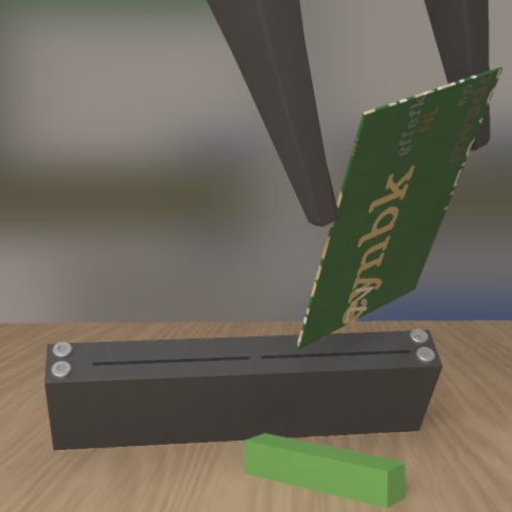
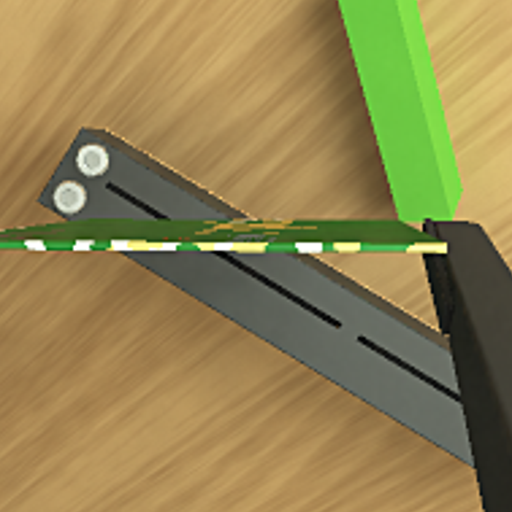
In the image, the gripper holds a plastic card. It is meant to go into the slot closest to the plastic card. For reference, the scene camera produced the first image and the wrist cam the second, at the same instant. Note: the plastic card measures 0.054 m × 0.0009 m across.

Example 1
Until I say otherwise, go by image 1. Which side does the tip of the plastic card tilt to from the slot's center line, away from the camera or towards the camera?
Towards
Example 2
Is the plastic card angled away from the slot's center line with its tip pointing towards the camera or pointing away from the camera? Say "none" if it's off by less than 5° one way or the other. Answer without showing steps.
none
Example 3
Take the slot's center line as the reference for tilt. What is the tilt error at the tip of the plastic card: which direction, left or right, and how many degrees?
Left, 3.8°
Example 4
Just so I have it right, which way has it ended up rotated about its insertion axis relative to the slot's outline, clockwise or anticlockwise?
Anticlockwise
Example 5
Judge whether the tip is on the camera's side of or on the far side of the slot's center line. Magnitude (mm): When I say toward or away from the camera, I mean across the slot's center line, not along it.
Camera's side, 8.4 mm
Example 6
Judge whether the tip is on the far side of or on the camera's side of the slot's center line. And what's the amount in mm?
Camera's side, 8.4 mm
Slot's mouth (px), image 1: [336, 354]
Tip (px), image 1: [358, 317]
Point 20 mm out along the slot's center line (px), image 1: [345, 316]
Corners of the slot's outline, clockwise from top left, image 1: [263, 355], [407, 350], [408, 353], [264, 358]
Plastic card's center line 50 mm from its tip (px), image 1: [399, 197]
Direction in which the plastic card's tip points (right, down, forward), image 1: [-0.14, 0.74, 0.66]
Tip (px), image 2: [242, 221]
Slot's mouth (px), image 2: [223, 255]
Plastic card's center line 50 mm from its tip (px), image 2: [213, 232]
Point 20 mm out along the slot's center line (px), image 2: [220, 265]
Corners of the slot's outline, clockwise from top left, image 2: [112, 183], [338, 321], [334, 327], [108, 189]
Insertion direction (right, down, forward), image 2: [0.02, 0.01, 1.00]
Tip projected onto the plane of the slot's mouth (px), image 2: [243, 212]
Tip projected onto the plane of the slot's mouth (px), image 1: [344, 374]
